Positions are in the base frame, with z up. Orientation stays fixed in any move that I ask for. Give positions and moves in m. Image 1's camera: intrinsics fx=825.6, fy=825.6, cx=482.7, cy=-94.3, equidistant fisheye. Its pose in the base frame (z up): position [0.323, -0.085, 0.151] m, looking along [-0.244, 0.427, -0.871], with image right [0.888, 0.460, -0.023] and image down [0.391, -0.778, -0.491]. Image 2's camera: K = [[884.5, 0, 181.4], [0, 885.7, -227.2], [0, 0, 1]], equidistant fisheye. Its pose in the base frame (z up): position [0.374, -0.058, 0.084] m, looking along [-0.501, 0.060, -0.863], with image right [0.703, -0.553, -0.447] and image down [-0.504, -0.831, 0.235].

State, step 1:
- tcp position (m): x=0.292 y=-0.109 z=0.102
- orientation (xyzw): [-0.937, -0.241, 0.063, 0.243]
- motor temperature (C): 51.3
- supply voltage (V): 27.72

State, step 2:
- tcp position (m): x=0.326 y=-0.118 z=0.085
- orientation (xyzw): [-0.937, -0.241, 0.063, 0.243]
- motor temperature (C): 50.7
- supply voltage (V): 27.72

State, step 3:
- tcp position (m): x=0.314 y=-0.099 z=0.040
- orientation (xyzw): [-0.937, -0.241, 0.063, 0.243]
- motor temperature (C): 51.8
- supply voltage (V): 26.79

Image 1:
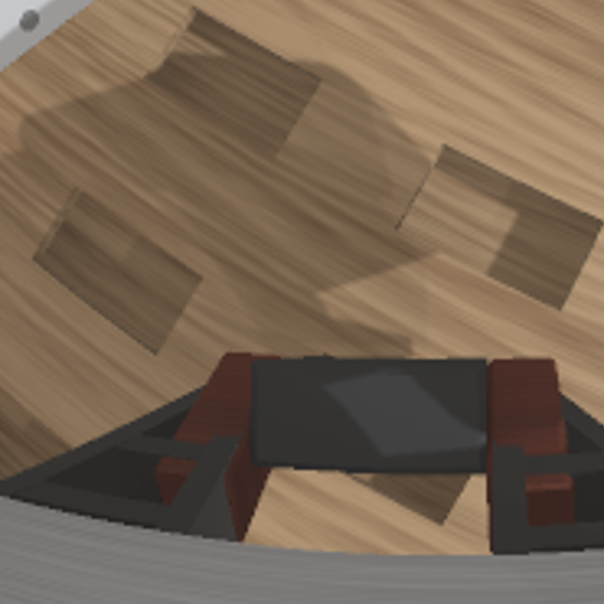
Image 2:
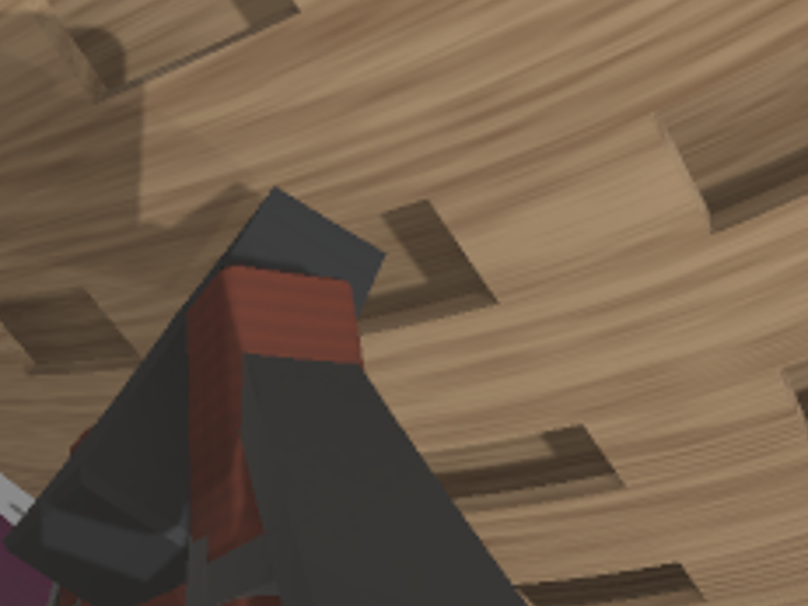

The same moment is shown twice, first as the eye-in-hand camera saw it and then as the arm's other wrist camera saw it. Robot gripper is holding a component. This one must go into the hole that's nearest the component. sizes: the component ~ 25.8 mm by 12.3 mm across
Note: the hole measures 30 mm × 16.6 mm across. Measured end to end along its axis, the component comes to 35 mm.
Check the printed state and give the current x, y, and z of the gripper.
x=0.314 y=-0.099 z=0.040

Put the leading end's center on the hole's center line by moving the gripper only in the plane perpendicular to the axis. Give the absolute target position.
x=0.314 y=-0.108 z=0.040

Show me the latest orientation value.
[-0.937, -0.241, 0.063, 0.243]

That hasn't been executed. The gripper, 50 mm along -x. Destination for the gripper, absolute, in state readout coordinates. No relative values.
x=0.264 y=-0.099 z=0.040
